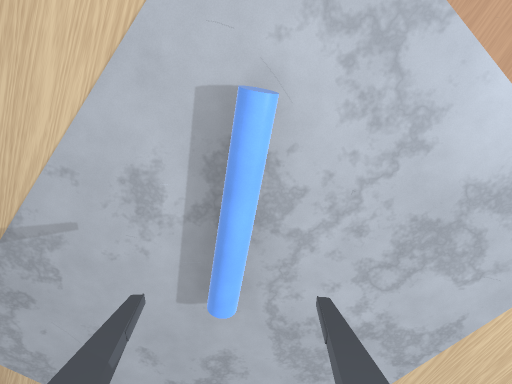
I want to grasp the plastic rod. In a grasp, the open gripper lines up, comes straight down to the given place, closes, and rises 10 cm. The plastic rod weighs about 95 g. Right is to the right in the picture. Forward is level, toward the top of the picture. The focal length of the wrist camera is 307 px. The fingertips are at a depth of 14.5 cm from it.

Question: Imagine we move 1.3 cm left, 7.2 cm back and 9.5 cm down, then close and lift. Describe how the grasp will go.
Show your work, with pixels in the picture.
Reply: Open fingertips: [179, 282] and [274, 284]
Their height above the table: 1.5 cm
Way in: clear.
The fingers overlap it by 1.2 cm from their tips.
Width at the pads: 2.7 cm
Once gripped, the pads press on it about 10° from head-on.
Weight: about 95 g
Center of mass: [237, 215], 6.6 cm horizontally from the middle of where it's gripped
The pads can hold that.
Answer: It's held firmly, and lifts cleanly.

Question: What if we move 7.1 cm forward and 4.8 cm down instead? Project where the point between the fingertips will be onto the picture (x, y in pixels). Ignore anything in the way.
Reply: [233, 127]

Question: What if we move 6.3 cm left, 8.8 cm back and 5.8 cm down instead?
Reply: [158, 332]
